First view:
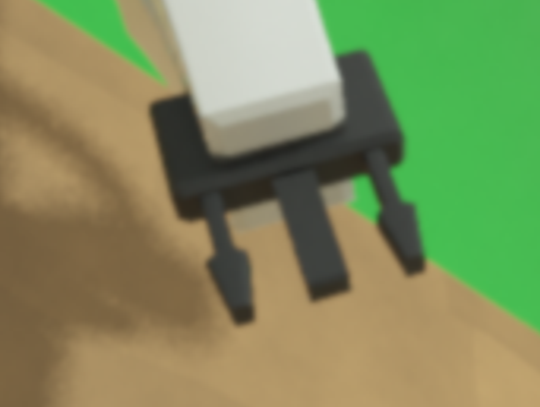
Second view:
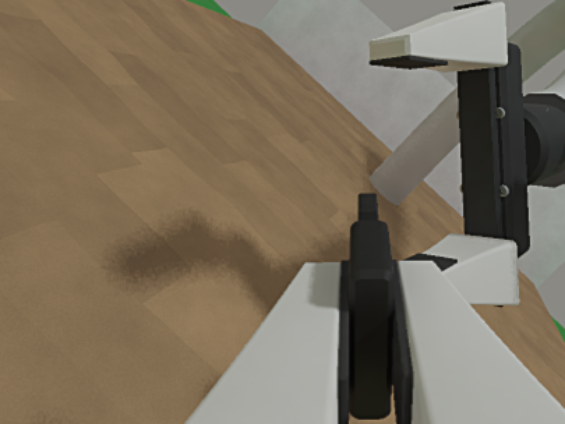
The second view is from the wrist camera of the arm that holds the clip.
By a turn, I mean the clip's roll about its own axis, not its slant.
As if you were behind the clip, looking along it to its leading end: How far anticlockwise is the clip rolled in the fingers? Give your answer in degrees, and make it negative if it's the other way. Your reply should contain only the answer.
0.0
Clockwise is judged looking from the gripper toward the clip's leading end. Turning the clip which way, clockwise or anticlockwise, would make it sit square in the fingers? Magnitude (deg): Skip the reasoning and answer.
0.0°
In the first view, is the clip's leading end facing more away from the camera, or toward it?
Toward
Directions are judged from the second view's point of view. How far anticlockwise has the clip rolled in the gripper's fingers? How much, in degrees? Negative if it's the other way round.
0.0
